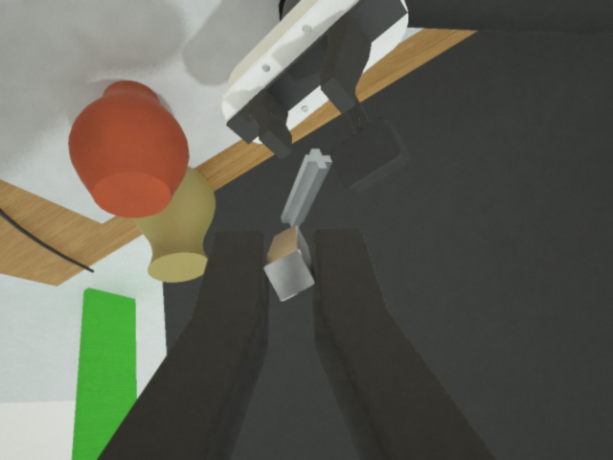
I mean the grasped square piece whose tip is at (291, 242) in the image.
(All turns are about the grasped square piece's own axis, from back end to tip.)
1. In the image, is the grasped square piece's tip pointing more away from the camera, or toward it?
Away

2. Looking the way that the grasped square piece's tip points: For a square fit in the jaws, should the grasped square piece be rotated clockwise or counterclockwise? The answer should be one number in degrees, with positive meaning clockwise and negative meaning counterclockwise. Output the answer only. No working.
26
